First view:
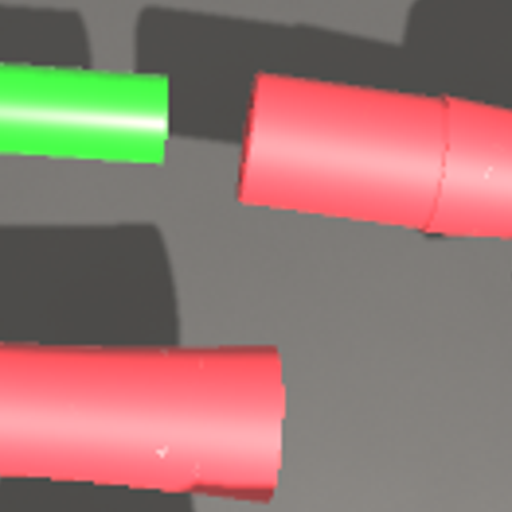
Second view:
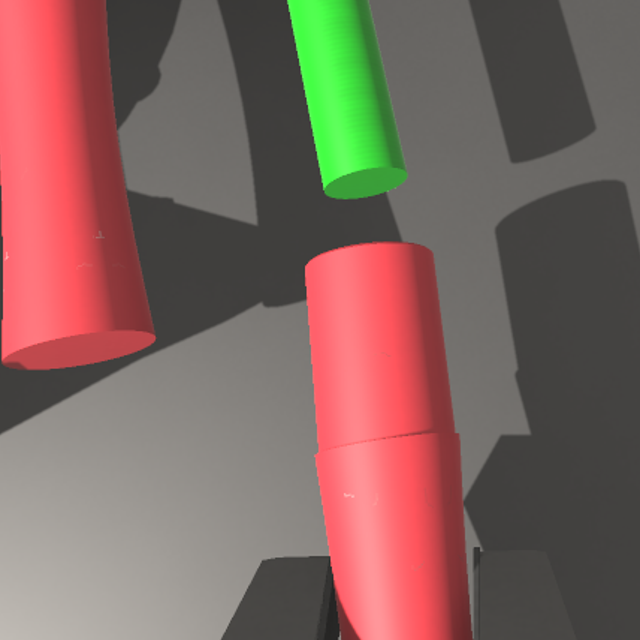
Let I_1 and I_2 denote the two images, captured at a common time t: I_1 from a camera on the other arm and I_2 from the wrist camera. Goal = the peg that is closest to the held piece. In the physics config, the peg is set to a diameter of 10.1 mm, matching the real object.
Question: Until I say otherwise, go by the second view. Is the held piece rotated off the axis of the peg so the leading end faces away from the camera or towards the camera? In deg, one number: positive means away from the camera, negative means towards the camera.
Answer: 1
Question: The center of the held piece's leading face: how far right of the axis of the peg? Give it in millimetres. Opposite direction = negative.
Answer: -1.4
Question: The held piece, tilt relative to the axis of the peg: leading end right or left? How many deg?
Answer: right, 6°
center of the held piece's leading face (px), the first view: x=246, y=136
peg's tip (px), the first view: x=164, y=119
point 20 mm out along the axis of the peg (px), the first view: x=339, y=132
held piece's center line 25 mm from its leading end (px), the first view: x=466, y=168
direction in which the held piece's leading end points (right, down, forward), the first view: [-0.99, -0.14, 0.00]
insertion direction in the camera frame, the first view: [-1.00, -0.07, -0.06]
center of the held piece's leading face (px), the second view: x=369, y=260
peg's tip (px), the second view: x=366, y=183
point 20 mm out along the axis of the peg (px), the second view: x=400, y=346
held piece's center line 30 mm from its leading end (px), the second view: x=397, y=531
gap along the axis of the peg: 9.3 mm
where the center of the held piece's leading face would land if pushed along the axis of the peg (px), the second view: x=354, y=186
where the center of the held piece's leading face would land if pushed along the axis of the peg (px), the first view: x=163, y=130
